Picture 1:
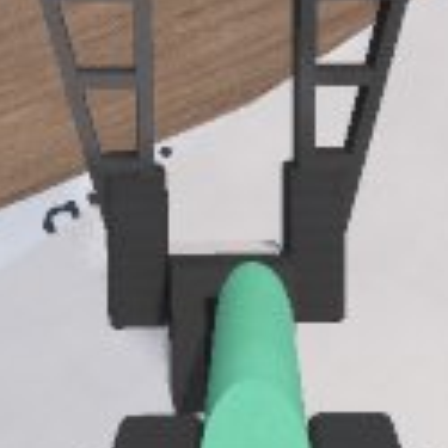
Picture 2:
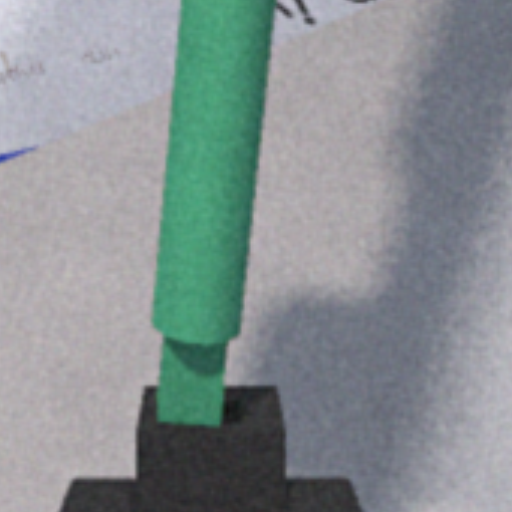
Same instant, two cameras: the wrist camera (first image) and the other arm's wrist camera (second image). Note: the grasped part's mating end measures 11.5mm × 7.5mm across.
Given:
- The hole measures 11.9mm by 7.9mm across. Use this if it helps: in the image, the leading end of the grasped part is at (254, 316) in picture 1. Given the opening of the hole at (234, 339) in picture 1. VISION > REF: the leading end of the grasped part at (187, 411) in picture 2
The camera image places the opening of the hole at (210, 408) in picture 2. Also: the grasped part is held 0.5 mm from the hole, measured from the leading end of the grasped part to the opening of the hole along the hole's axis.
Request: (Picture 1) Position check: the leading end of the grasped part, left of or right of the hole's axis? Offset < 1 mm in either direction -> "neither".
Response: Right
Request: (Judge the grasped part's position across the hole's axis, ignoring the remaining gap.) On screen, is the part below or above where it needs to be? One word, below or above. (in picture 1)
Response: above
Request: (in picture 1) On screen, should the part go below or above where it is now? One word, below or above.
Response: below
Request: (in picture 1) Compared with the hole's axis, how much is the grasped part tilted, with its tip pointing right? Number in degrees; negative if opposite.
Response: 6
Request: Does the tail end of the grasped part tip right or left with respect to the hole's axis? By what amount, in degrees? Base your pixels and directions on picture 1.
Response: Left, 6°
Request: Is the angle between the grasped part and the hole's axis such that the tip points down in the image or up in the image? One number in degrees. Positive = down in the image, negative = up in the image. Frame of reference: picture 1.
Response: 0
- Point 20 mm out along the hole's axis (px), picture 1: (248, 369)
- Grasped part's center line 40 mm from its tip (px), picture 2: (220, 84)
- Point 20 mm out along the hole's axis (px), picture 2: (210, 251)
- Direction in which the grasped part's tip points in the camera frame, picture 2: [-0.10, 0.97, 0.24]
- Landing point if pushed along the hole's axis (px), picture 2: (187, 415)
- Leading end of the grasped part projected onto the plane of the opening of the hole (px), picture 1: (254, 316)
